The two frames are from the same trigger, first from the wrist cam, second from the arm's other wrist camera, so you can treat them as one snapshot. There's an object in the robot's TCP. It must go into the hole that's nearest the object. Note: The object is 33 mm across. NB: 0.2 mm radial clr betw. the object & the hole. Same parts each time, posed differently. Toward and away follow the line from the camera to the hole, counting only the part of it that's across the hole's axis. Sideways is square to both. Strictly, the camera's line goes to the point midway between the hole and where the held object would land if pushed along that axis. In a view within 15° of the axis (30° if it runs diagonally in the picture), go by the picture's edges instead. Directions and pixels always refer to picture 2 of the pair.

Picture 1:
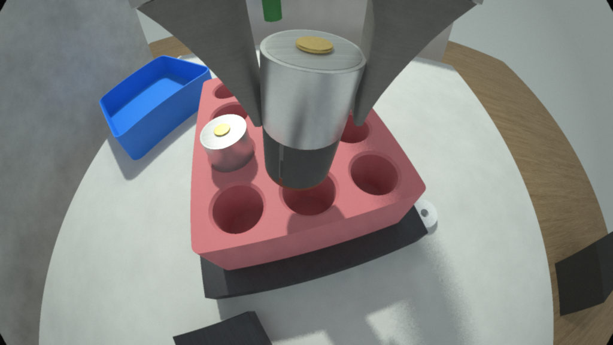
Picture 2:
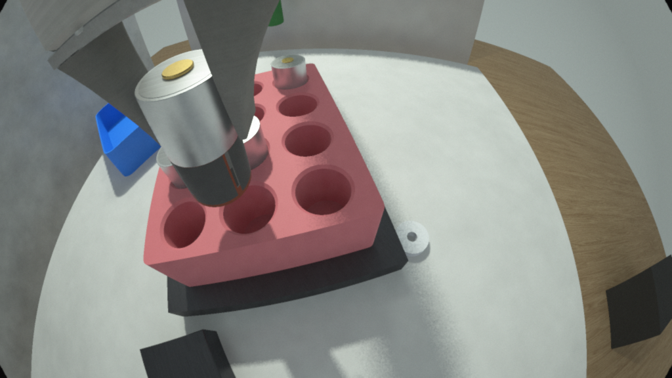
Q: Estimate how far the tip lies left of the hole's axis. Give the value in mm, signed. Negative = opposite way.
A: +4.7

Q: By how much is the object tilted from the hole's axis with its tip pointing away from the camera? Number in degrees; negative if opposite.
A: +6.3
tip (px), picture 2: (220, 178)

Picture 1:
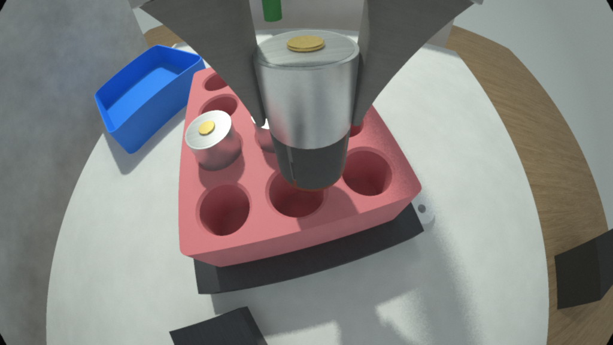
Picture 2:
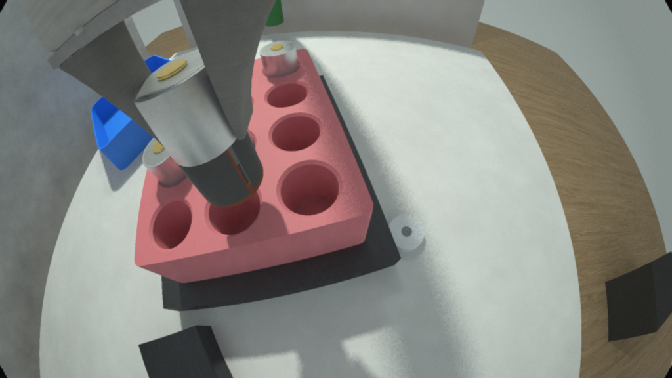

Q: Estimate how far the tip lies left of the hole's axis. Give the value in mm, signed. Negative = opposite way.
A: -9.0

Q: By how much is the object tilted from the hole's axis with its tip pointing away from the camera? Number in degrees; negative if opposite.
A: -3.4
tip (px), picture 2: (232, 179)

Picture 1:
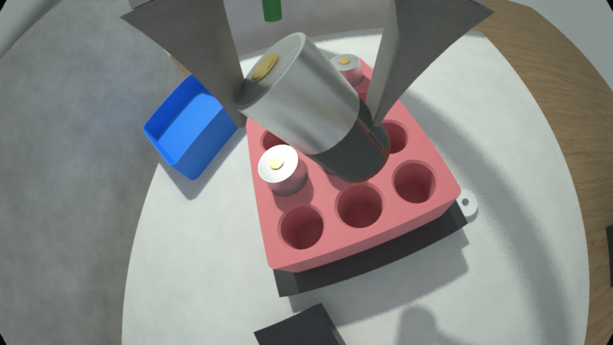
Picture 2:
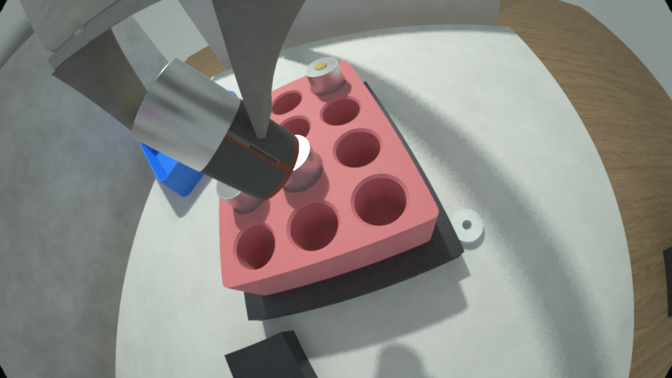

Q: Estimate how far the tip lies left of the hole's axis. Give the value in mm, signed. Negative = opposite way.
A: -4.4

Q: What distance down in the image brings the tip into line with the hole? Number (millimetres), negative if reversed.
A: +6.4
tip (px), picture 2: (275, 166)

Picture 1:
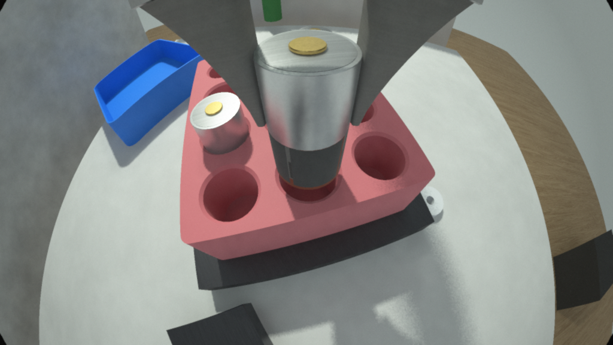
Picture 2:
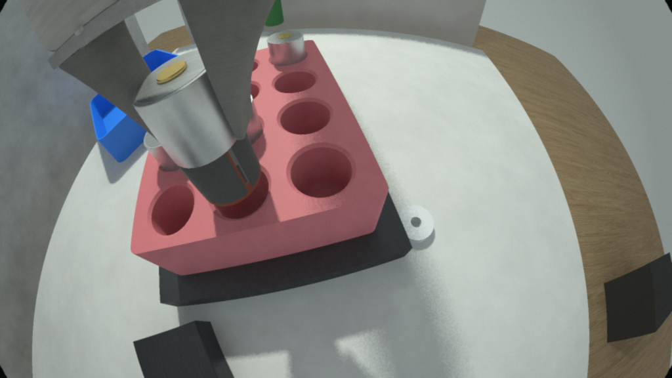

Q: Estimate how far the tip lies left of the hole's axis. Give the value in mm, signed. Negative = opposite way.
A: +0.1

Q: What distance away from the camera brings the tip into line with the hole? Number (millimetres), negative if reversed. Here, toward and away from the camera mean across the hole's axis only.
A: +0.1
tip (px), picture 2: (230, 177)

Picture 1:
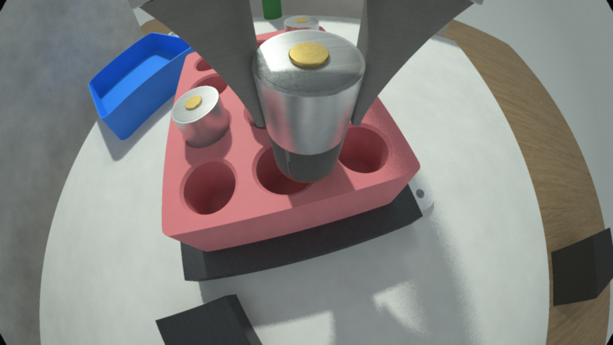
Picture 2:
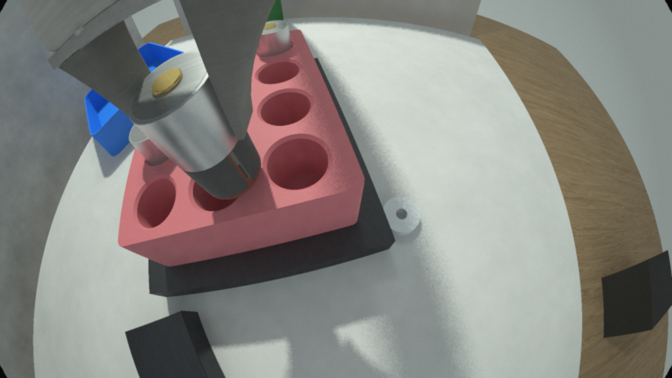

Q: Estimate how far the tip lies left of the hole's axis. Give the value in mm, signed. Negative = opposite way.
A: -10.2

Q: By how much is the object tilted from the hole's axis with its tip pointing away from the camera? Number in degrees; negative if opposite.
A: +5.3
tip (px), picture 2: (231, 169)
